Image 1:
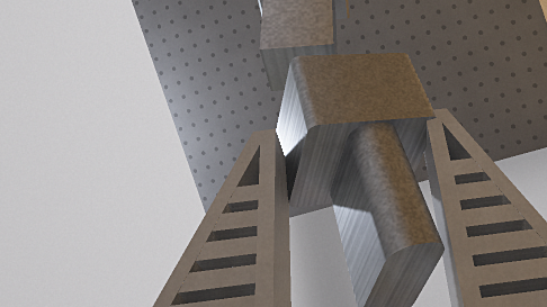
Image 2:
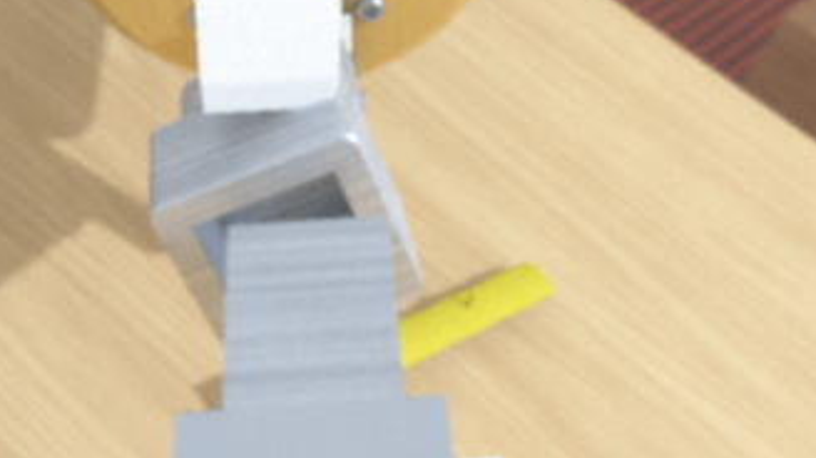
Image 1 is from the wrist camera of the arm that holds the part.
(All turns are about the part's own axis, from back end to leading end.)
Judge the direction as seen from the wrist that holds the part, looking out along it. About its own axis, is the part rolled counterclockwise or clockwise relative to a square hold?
Clockwise
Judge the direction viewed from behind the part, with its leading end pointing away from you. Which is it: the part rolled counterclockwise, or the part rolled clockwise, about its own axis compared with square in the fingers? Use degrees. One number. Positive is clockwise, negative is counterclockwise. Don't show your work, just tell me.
18
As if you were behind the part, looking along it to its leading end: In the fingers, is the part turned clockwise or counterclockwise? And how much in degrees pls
Clockwise, 18°
